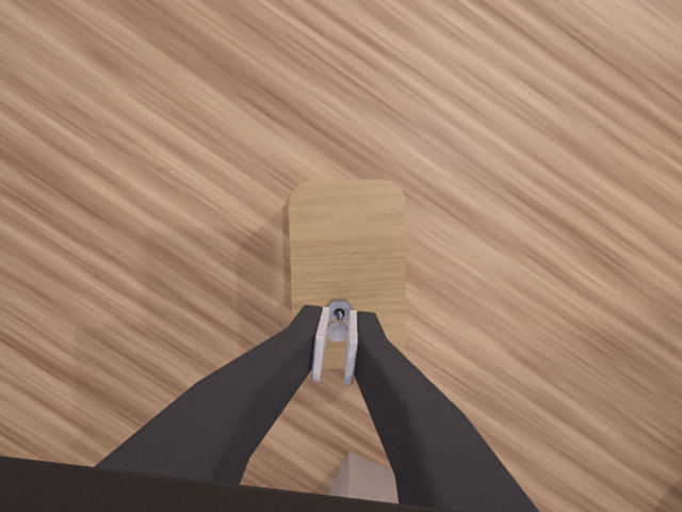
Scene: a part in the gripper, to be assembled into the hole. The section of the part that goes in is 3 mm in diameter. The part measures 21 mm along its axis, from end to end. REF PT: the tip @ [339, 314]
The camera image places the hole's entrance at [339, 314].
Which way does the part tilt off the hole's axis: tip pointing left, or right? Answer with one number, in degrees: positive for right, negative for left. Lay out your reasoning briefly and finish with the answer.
Tip at [339, 314]
20 mm back along its center line: [337, 330]
If it were straight, that would be at [337, 330]
The difference has a component of 0.0 px right
At about 2.93 px/mm, that's 0.0 / 2.93 = 0.0 mm
Its rear end leans asin(0.0 / 20) = 0° that way
So: 0
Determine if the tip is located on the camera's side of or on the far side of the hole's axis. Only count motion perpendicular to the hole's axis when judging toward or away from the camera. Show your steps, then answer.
Tip at [339, 314], hole at [339, 314]
Gap along the axis ≈ 3.7 mm
Pushed straight in, it lands at [339, 312]
Its miss has a component of 2.0 px towards the camera
Scale that way ≈ 2.46 px/mm
Offset = 2.0 / 2.46 = 0.8 mm
So: camera's side
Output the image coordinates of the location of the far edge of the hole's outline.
[338, 319]
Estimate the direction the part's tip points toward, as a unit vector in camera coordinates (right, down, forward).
[0.03, -0.15, 0.99]
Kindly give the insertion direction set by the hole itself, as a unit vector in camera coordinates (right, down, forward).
[0.03, -0.15, 0.99]
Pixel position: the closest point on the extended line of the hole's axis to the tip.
[339, 316]
